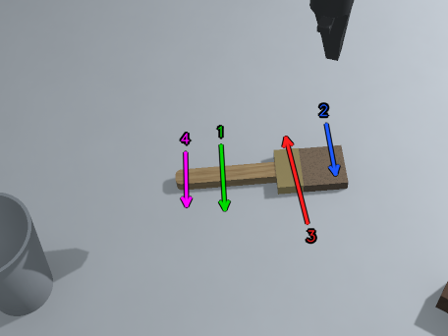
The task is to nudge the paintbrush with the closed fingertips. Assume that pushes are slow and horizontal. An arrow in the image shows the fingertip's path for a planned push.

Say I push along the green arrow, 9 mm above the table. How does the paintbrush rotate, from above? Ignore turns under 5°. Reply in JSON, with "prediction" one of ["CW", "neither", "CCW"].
{"prediction": "CCW"}
